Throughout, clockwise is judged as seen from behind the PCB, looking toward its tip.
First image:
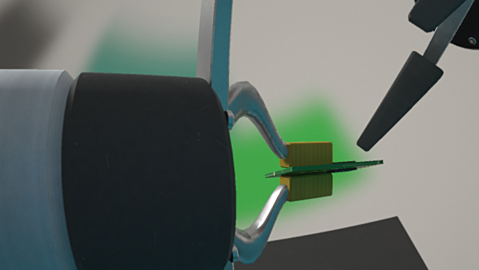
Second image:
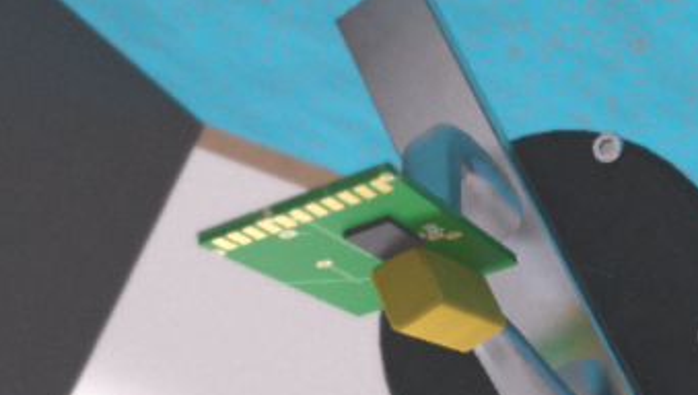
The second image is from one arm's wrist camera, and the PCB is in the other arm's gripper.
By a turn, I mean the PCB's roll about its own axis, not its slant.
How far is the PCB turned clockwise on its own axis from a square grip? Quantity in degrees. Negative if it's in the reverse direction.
-13
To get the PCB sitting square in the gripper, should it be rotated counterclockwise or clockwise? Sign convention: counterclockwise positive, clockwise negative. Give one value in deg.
-13
